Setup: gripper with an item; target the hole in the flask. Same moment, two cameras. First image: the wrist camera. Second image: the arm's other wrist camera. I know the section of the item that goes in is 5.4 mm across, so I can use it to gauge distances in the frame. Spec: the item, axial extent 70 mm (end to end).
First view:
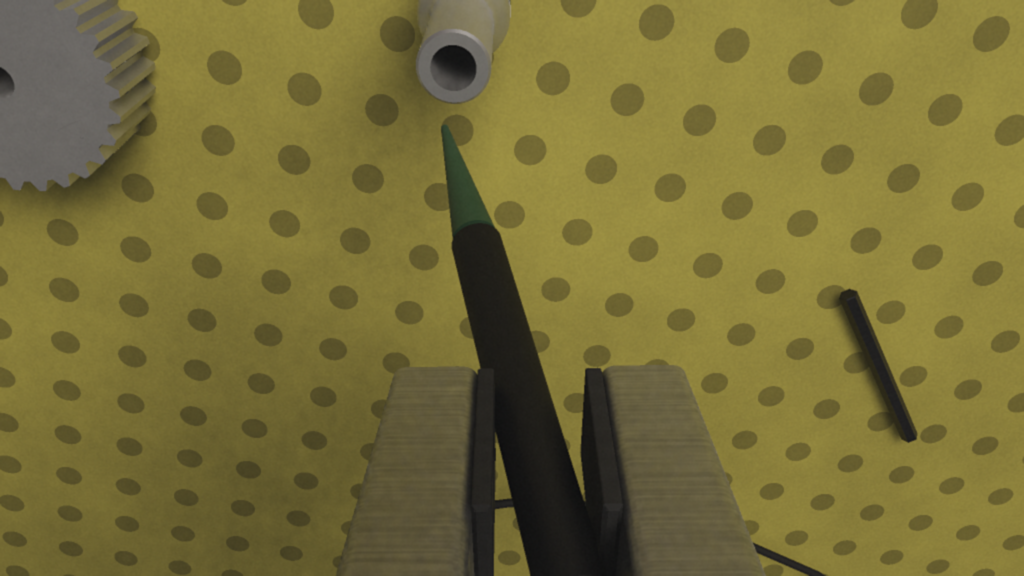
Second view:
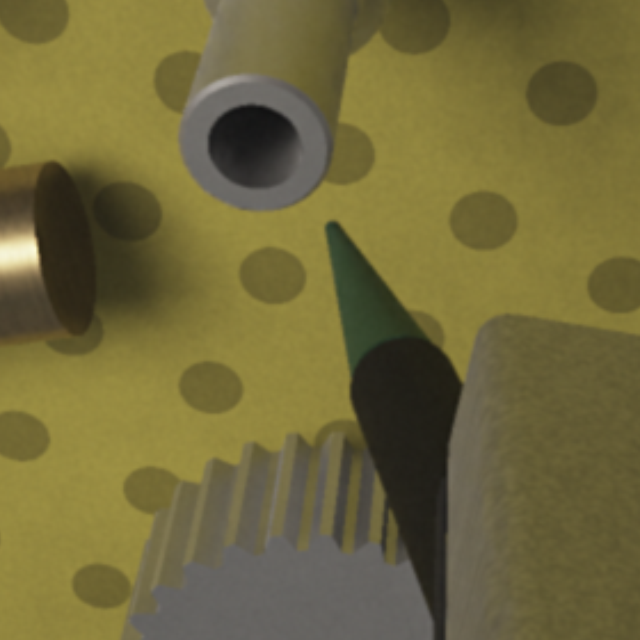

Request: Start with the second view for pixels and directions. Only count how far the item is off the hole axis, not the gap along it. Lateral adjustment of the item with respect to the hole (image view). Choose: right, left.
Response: Left
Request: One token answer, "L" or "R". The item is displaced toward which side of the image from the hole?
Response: R
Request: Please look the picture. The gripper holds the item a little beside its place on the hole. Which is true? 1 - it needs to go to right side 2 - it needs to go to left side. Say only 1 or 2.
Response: 2
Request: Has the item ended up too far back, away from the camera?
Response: Yes
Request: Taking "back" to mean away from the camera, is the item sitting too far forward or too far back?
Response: too far back
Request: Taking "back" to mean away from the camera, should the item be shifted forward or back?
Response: forward
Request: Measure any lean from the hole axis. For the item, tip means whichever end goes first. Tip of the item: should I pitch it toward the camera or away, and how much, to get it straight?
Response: Toward, 12.2°
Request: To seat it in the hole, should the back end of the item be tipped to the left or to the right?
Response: left
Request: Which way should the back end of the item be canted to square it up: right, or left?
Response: It should be canted left.
